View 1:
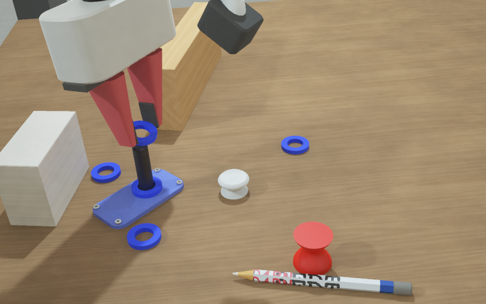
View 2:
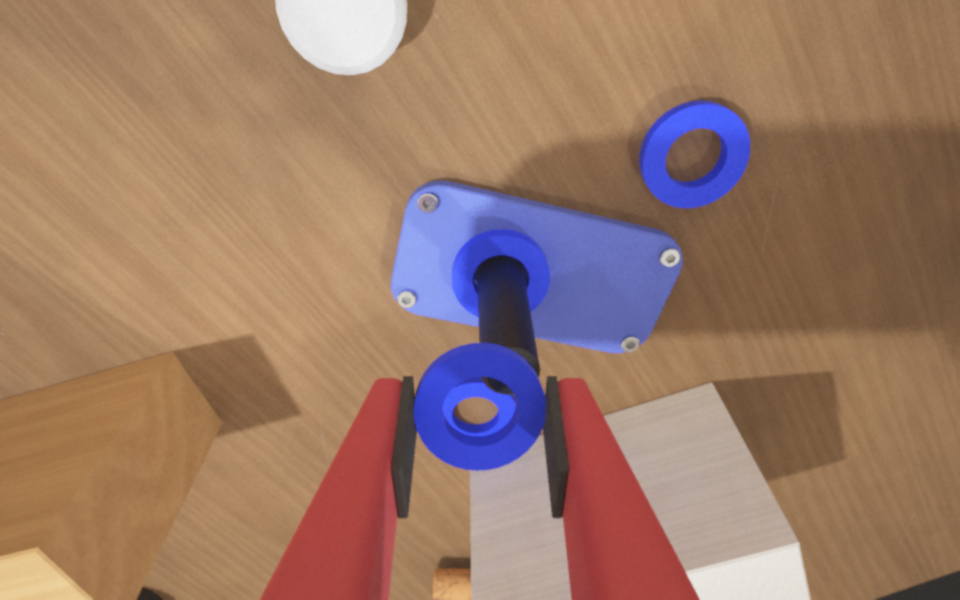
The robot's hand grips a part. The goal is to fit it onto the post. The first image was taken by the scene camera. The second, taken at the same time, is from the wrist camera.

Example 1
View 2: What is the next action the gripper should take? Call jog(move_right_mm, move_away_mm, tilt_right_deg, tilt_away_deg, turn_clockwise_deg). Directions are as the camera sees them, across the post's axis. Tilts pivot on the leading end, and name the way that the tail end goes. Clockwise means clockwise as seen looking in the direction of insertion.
jog(7.3, -2.3, -4, 15, 0)
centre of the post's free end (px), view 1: [139, 145]
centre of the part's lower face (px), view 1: [140, 135]
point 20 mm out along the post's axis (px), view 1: [136, 125]
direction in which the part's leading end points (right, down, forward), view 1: [-0.16, 0.72, 0.68]
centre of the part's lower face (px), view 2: [479, 402]
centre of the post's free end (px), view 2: [510, 375]
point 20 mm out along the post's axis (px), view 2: [517, 439]
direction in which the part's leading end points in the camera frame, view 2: [-0.07, -0.28, 0.96]
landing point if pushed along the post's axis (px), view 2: [478, 385]
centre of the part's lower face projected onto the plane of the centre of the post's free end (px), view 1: [141, 140]
